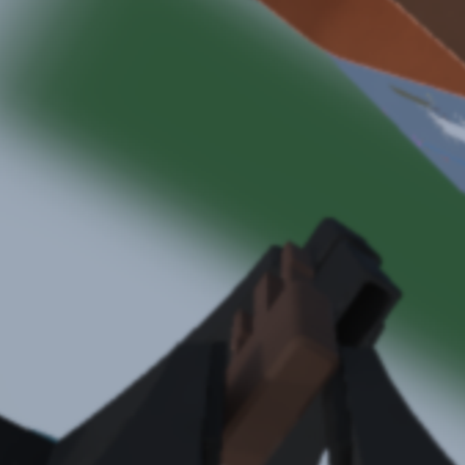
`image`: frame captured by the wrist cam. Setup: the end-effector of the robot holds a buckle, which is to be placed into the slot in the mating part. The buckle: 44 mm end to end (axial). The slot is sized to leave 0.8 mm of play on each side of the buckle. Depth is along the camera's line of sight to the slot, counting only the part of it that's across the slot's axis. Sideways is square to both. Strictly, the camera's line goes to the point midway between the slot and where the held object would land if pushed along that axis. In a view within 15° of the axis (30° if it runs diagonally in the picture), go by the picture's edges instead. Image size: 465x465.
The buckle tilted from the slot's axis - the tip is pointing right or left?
Right
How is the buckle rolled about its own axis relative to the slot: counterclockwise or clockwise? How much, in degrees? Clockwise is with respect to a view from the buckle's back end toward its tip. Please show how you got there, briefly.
Across its tip, its midline runs from (260, 278) to (282, 291)
Matched to the slot, that would run from (260, 278) to (282, 292)
So it's rolled about 2° counterclockwise
=> Counterclockwise, 2°
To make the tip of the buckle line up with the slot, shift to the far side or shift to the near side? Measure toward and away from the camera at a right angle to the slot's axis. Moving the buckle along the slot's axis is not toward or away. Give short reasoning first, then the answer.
Tip at (271, 285), slot at (348, 333)
Gap along the axis ≈ 4.2 mm
Pushed straight in, it lands at (269, 279)
Its miss has a component of 85.7 px to the near side
Scale that way ≈ 5.49 px/mm
Offset = 85.7 / 5.49 = 15.6 mm
=> Far side
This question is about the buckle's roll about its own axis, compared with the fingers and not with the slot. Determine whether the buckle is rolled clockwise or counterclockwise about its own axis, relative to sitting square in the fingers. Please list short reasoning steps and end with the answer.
Across its tip, its midline runs from (260, 278) to (282, 291)
Square in the fingers, that would run from (258, 284) to (285, 285)
So it's rolled about 31° clockwise
=> Clockwise
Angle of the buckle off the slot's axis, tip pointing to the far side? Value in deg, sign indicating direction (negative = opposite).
-4
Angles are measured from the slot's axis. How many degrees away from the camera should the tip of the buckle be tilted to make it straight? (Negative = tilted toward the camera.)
4°
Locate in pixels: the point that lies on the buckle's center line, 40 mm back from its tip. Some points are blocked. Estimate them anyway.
(272, 398)
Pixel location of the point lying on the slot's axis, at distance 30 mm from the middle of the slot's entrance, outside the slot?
(384, 392)
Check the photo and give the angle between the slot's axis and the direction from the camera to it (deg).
20°
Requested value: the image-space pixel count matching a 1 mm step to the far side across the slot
5.4
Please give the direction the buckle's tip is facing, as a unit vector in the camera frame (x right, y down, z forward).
[-0.01, -0.36, 0.93]
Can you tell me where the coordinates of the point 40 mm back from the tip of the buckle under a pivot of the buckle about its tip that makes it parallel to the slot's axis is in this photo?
(305, 360)
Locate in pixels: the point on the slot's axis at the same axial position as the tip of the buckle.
(352, 340)
